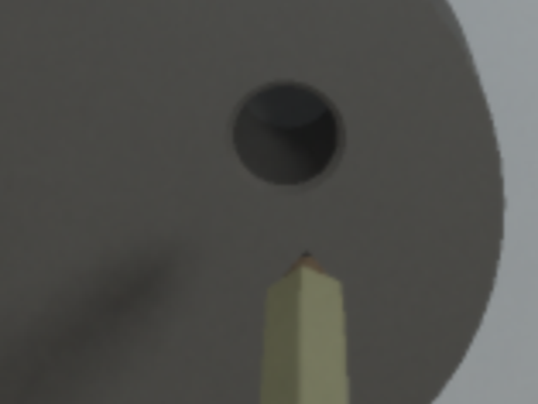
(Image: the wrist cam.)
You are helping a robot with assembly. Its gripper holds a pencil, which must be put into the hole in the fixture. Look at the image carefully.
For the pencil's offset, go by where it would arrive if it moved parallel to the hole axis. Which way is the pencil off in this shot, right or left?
It's off to the right.
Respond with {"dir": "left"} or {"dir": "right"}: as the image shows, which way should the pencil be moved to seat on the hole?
{"dir": "left"}
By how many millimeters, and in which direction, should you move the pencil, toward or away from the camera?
0.9 mm toward the camera
